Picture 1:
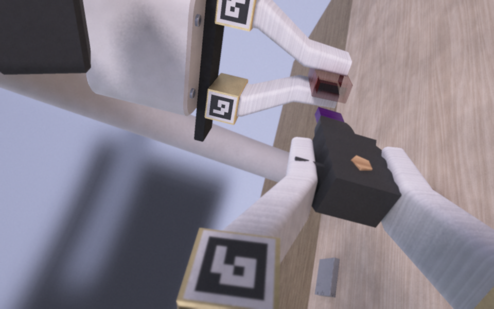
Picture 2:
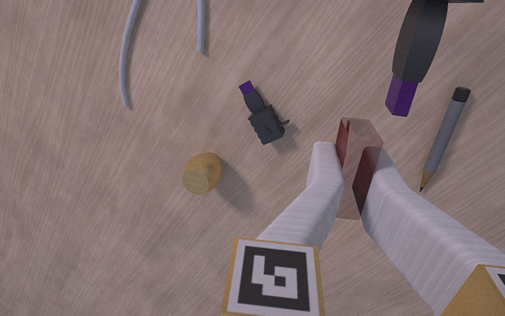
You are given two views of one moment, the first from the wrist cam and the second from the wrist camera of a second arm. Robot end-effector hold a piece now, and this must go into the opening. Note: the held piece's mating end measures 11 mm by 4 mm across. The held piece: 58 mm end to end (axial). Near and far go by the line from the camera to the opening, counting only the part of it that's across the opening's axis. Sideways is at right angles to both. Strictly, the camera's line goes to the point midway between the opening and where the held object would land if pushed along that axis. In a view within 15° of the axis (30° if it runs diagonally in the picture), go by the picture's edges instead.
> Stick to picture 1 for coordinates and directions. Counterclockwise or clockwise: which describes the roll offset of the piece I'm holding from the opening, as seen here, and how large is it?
Clockwise, 6°.

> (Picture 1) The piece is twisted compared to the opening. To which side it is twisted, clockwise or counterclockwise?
Clockwise

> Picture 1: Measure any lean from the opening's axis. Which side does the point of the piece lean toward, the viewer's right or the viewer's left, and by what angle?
The viewer's left, 2°

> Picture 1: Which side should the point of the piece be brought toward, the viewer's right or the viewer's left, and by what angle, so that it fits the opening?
The viewer's right, 2°

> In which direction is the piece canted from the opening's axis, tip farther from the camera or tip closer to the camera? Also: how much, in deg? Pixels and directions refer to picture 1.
closer, 2°

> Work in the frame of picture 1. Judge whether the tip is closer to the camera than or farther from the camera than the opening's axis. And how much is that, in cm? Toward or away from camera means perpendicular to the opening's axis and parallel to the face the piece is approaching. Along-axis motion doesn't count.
farther, 0.70 cm

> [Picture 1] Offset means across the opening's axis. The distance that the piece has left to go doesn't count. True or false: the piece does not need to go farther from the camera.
True

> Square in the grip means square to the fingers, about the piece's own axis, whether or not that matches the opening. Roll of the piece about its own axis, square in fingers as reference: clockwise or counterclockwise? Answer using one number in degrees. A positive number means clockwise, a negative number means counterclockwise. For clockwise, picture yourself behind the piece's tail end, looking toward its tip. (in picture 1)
13
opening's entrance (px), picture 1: (331, 91)
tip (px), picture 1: (327, 113)
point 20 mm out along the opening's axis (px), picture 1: (338, 109)
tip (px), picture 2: (395, 110)
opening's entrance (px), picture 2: (361, 128)
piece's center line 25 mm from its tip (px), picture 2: (424, 16)
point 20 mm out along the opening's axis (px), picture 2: (378, 60)
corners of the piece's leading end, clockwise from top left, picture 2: (384, 104), (397, 106), (406, 117), (392, 115)
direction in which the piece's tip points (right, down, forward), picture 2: [-0.08, 0.88, 0.46]
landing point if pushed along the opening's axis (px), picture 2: (388, 130)
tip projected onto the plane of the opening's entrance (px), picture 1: (326, 107)

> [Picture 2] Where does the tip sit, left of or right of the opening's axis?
right

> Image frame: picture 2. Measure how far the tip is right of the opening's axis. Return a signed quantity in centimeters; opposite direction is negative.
0.78
